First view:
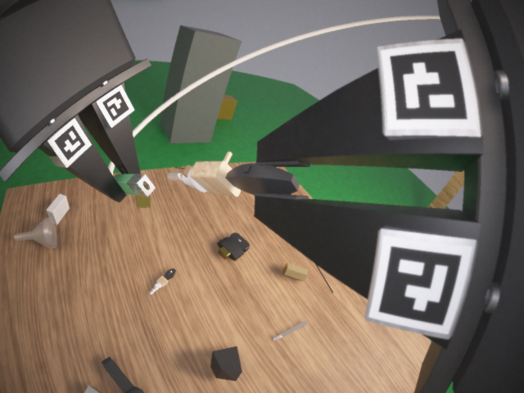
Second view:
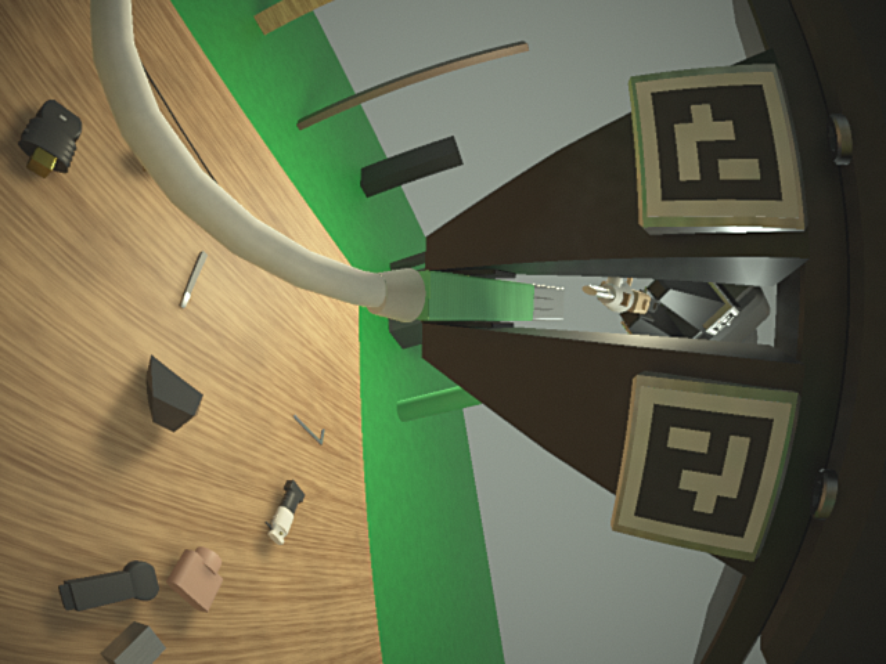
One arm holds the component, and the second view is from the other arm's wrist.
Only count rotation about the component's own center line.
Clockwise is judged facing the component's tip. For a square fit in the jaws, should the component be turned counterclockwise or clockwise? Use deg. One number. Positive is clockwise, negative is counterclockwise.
30.9
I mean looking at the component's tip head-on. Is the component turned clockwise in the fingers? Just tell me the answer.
No
